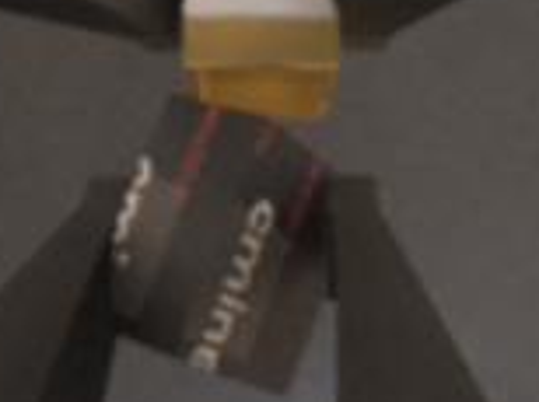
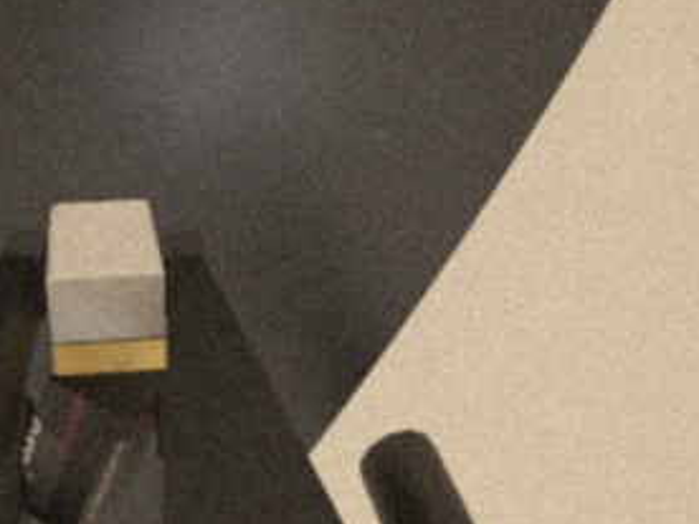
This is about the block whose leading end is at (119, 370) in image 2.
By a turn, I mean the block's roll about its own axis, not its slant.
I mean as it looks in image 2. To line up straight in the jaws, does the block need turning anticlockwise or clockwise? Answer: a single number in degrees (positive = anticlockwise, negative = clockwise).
26
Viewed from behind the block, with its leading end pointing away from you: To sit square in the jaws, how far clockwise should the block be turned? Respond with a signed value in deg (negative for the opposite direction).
26
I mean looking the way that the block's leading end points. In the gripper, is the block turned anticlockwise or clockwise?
Anticlockwise
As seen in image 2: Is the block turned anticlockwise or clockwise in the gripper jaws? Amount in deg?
Clockwise, 26 degrees
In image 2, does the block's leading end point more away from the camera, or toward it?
Toward
